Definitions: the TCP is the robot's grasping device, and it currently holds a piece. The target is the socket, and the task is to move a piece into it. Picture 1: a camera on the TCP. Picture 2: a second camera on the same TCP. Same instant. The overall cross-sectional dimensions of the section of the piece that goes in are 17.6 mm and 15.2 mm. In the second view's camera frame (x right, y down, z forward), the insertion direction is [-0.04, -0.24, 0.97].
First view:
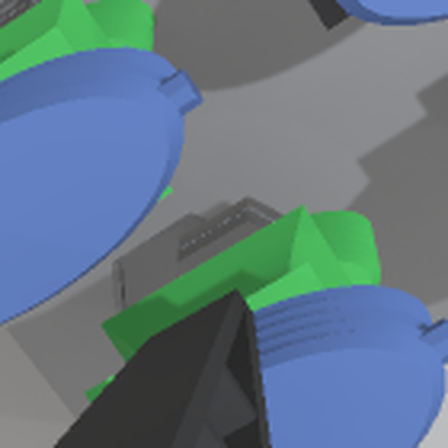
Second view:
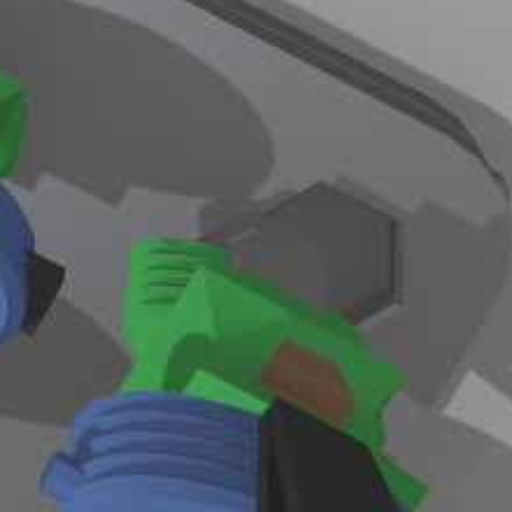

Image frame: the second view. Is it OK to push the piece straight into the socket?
No. Swing the piece's tail end 2 degrees right and 3 degrees toward the camera, pivoting on its tip. Move the piece 8.0 mm right and 3.5 mm away from the camera. Then slide it straight in.
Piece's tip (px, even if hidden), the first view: (250, 270)
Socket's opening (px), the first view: (197, 302)
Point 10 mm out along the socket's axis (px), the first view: (197, 334)
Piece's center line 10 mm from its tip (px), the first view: (250, 298)
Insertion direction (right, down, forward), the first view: [-0.03, -0.42, 0.91]
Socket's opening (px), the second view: (321, 269)
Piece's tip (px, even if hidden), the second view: (251, 278)
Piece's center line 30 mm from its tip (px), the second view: (257, 429)
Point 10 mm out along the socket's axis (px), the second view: (329, 307)
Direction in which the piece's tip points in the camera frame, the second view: [-0.02, -0.29, 0.96]
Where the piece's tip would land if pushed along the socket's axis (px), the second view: (248, 252)
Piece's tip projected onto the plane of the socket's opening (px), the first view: (248, 249)
